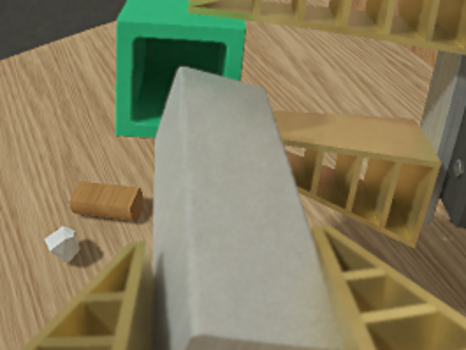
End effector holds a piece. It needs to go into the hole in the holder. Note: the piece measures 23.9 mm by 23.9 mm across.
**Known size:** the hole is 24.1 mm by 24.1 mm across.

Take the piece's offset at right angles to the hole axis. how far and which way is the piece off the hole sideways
9 mm right
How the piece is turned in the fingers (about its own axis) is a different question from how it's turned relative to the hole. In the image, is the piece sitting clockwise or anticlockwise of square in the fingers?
clockwise
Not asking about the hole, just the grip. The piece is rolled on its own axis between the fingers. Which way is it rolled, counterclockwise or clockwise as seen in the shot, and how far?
Clockwise, 23°
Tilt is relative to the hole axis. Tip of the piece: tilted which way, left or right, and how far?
3° to the left
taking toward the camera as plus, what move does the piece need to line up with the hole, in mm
+8 mm
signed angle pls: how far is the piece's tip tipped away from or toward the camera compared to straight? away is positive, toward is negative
-5°
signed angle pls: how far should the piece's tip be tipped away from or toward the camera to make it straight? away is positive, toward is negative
+5°
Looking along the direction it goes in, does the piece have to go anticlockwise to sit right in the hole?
Yes
